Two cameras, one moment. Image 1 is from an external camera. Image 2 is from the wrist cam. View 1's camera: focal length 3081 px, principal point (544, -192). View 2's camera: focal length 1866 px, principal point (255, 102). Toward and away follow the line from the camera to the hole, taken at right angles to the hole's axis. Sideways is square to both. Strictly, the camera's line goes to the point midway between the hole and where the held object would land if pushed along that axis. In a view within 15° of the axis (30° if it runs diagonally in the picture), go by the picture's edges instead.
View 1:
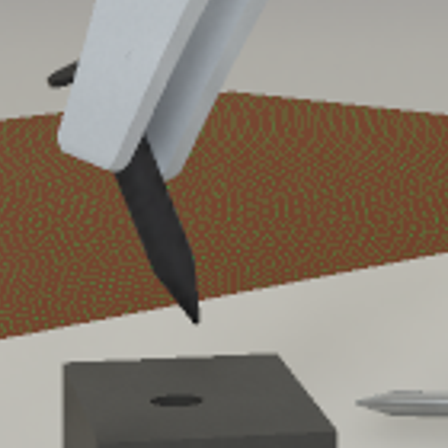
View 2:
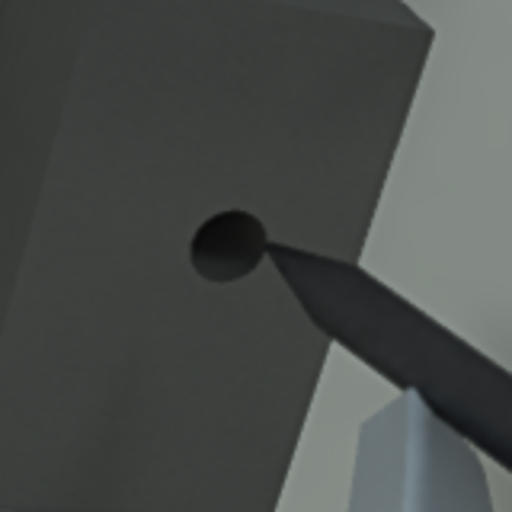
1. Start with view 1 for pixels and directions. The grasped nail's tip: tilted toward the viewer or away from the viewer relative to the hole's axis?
away

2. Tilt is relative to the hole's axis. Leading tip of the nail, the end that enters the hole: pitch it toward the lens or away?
Toward the lens

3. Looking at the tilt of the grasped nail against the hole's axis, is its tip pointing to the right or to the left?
right

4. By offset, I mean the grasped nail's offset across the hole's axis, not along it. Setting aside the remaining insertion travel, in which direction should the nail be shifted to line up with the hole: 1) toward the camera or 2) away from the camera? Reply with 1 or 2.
2
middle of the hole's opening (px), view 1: (177, 400)
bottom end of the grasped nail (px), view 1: (197, 323)
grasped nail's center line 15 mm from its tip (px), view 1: (157, 223)
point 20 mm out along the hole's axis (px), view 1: (177, 256)
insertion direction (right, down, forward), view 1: [0.00, 1.00, 0.02]
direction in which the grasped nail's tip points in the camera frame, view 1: [0.35, 0.93, 0.12]
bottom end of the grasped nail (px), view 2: (268, 246)
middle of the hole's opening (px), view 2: (228, 246)
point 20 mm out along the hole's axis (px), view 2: (303, 361)
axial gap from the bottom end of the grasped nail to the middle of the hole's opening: 11.8 mm
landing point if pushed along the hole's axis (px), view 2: (226, 184)
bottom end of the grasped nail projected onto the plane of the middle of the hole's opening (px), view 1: (197, 409)

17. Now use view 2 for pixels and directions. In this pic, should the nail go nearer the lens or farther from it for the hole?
Farther

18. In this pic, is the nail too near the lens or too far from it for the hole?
Too near
